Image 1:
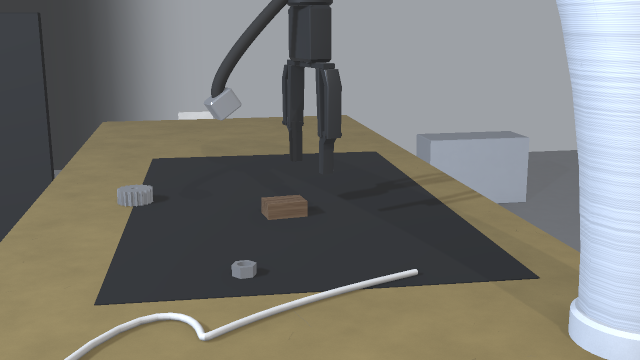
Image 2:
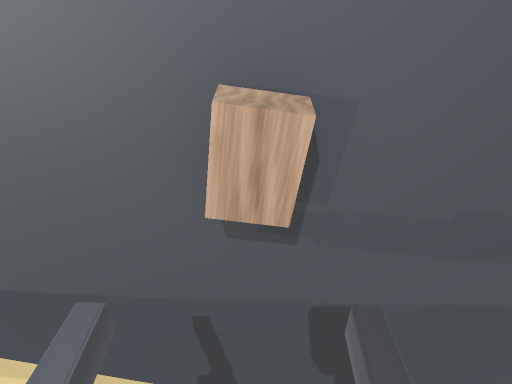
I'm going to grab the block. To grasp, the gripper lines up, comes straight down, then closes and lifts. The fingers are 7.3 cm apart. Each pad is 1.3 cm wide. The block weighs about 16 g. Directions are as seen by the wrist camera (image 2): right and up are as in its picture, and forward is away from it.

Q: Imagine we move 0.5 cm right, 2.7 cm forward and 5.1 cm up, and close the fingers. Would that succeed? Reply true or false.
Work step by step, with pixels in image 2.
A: Open fingertips: (154, 160) and (342, 162)
Their height above the table: 0.4 cm
Way in: clear.
The fingers overlap it by 1.4 cm from their tips.
Width at the pads: 3.3 cm
Once gripped, the pads press on it about 5° from head-on.
Weight: about 16 g
Center of mass: (255, 159), 0.4 cm horizontally from the middle of where it's gripped
The pads can hold that.
Answer: true

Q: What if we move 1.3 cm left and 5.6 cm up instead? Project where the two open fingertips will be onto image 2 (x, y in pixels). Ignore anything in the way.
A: (70, 137) and (306, 139)

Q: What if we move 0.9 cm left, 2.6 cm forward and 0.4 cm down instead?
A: (117, 300) and (306, 304)

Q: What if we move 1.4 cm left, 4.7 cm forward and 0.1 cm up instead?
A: (123, 275) and (286, 278)

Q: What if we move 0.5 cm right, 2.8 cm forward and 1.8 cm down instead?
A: (154, 335) and (340, 339)
